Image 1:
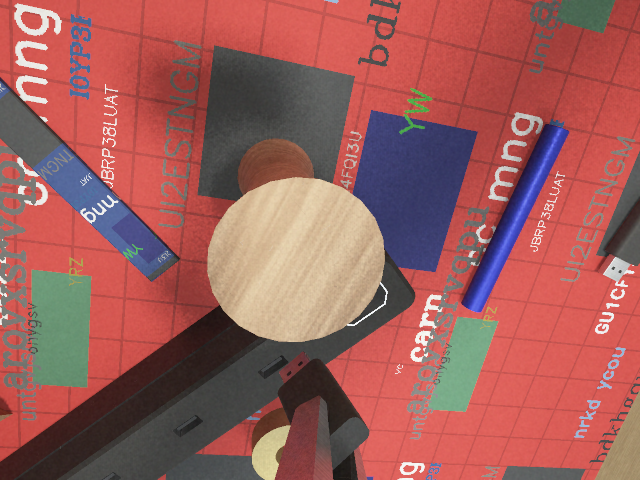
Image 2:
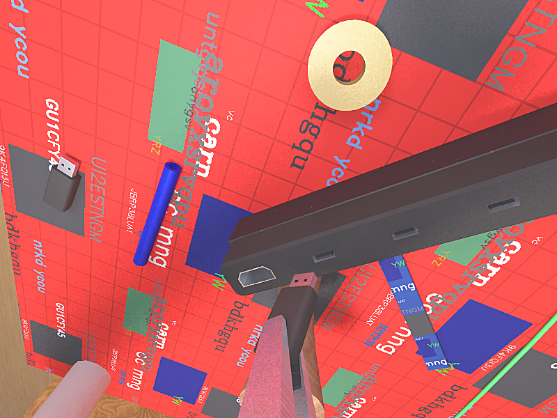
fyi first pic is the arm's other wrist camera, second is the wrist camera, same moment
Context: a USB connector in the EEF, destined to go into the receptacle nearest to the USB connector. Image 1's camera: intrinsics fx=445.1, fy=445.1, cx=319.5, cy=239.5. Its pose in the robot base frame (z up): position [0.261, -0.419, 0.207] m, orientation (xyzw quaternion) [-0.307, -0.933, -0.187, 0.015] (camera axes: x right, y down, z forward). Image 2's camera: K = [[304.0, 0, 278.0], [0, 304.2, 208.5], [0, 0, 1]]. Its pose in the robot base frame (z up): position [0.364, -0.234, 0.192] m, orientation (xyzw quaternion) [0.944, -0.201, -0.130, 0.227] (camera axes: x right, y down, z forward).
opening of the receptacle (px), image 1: [273, 367]
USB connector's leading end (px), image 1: [294, 365]
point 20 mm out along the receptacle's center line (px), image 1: [275, 401]
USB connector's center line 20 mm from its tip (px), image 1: [310, 393]
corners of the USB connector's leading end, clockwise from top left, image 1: [278, 372], [303, 350], [310, 358], [285, 379]
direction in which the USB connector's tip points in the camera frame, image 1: [-0.31, -0.22, 0.92]
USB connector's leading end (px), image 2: [305, 276]
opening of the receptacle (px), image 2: [323, 256]
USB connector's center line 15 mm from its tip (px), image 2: [297, 297]
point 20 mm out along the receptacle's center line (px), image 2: [322, 282]
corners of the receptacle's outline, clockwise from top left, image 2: [311, 256], [332, 250], [335, 257], [314, 262]
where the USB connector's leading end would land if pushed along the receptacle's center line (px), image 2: [307, 264]
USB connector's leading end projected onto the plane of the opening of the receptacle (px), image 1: [292, 349]
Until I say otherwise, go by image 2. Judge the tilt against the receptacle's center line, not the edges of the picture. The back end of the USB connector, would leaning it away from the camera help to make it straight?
No
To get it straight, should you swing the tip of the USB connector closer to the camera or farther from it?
farther
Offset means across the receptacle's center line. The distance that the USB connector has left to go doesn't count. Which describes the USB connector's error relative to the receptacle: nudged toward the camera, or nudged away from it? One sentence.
It's nudged away from the camera.
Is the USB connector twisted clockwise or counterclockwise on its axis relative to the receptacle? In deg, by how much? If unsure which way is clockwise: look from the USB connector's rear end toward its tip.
0°
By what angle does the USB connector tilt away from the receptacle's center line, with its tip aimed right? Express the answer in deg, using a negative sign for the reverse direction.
11
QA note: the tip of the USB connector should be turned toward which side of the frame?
Left
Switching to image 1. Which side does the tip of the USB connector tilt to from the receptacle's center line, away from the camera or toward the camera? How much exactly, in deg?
6° away
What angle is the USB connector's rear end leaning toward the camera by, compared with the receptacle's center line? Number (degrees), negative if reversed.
6
